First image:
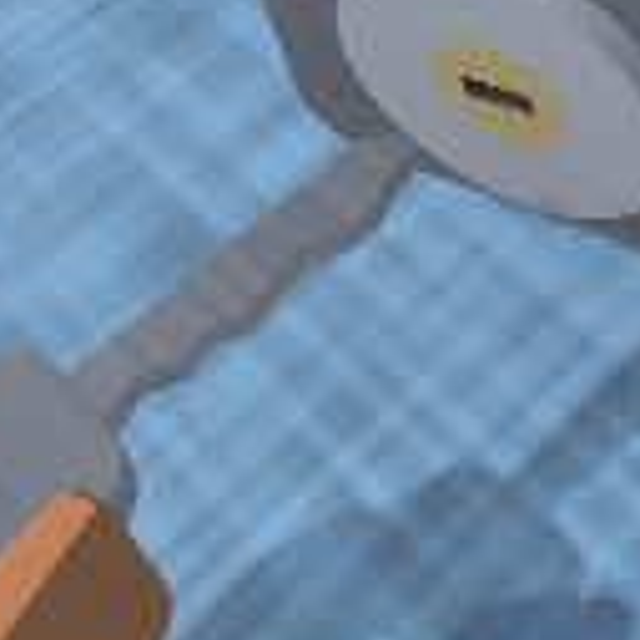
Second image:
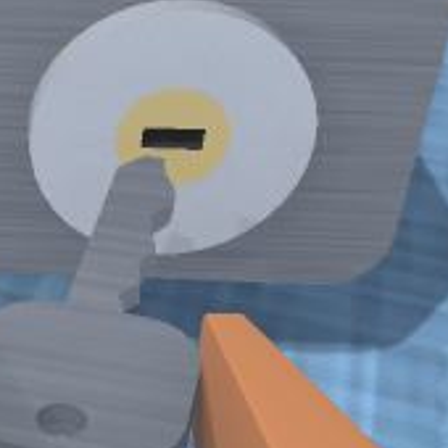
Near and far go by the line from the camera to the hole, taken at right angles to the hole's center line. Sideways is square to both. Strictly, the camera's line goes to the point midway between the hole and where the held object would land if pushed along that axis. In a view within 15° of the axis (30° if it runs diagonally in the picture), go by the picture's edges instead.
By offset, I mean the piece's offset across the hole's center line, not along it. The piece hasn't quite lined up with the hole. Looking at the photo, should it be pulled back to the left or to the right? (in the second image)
It should be pulled back to the right.

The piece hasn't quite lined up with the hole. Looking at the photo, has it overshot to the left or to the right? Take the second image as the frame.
It has overshot to the left.

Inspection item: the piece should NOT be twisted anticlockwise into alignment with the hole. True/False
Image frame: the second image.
True

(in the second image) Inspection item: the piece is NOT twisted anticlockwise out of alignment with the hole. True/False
False

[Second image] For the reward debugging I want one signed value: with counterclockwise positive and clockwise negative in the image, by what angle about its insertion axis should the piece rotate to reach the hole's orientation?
-5°

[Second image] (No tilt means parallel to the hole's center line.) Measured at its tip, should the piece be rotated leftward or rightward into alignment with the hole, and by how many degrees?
Leftward, 17°

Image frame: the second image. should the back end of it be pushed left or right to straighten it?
right

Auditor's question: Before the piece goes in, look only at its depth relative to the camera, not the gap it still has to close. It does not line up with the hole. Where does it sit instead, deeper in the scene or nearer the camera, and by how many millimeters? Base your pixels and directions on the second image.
Nearer the camera, 2.1 mm

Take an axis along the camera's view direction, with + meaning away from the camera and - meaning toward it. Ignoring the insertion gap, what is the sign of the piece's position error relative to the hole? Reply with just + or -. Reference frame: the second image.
-

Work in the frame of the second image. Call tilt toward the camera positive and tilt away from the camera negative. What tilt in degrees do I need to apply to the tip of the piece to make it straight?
+7°

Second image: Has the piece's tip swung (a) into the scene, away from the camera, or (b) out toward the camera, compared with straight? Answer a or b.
a
